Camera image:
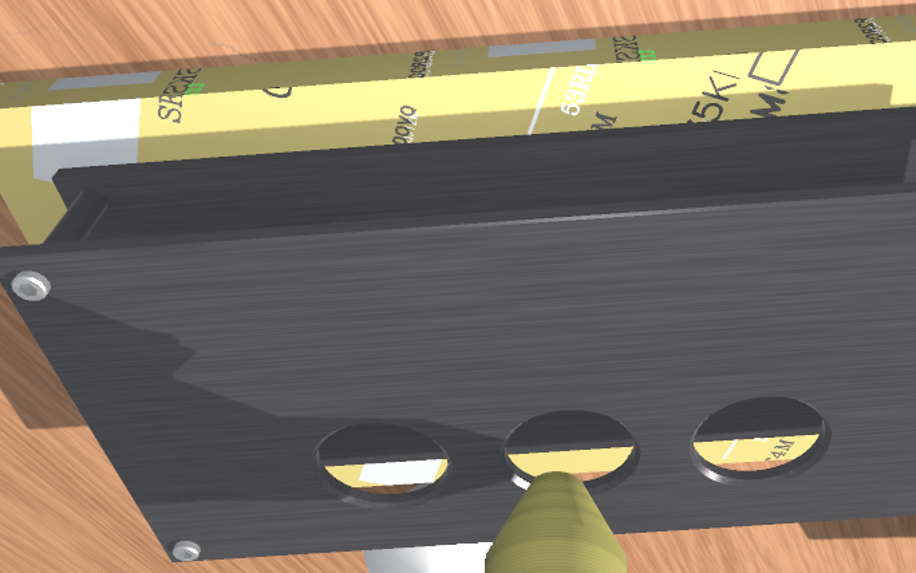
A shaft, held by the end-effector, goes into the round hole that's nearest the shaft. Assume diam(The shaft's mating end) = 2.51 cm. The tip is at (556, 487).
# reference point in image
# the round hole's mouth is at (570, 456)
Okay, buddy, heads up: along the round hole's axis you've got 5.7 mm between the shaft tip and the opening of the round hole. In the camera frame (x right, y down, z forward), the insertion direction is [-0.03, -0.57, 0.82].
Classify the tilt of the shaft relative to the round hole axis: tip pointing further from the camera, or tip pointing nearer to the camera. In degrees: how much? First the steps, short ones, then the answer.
If it were straight, the shaft would be seen about 56° from end-on
It's seen about 57° from end-on
Its tail end leans 57 - 56 = 1° further from the camera, so its tip points nearer to the camera
Answer: 1° nearer
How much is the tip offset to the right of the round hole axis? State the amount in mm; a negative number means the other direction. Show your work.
Tip at (556, 487), round hole at (570, 456)
Gap along the axis ≈ 5.7 mm
Pushed straight in, it lands at (556, 461)
Its miss has a component of 14.0 px to the left
Scale that way ≈ 5.09 px/mm
Offset = 14.0 / 5.09 = 2.8 mm
Answer: -2.8
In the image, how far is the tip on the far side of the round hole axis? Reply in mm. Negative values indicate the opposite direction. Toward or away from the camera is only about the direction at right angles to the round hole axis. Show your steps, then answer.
Tip at (556, 487), round hole at (570, 456)
Gap along the axis ≈ 5.7 mm
Pushed straight in, it lands at (556, 461)
Its miss has a component of 4.7 px further from the camera
Scale that way ≈ 3.18 px/mm
Offset = 4.7 / 3.18 = 1.5 mm
Answer: +1.5
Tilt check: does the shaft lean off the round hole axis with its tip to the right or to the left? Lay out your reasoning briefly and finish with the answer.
Tip at (556, 487)
10 mm back along its center line: (556, 536)
If it were straight, that would be at (557, 535)
The difference has a component of 1.7 px to the left
At about 5.51 px/mm, that's 1.7 / 5.51 = 0.3 mm
Its tail end leans asin(0.3 / 10) = 2° that way, so its tip points to the right
Answer: right
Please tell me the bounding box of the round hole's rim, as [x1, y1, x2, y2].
[504, 413, 635, 495]
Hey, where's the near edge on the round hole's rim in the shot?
(569, 413)
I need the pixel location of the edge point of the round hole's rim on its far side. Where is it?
(570, 495)
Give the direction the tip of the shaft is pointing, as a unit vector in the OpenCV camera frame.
[0.00, -0.59, 0.81]
